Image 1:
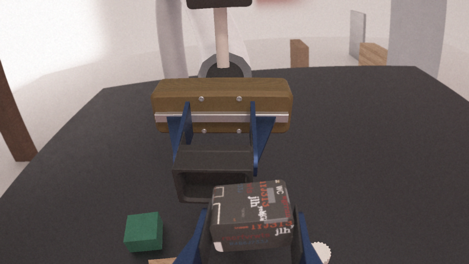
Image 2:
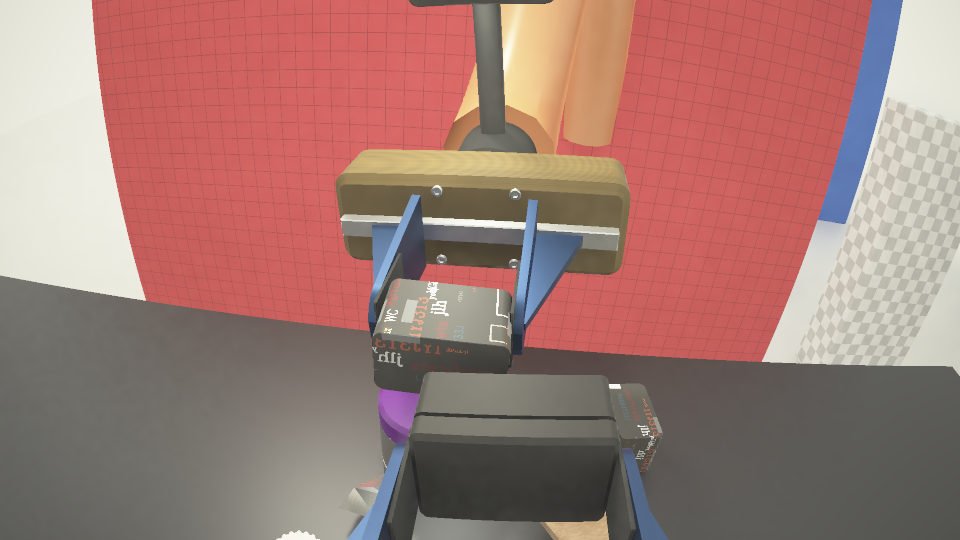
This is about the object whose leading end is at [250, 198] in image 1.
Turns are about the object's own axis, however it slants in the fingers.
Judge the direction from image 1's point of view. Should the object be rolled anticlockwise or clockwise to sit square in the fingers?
Clockwise

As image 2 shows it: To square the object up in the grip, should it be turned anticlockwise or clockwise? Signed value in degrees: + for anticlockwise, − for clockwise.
+6

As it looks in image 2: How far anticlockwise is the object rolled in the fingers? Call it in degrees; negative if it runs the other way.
-6
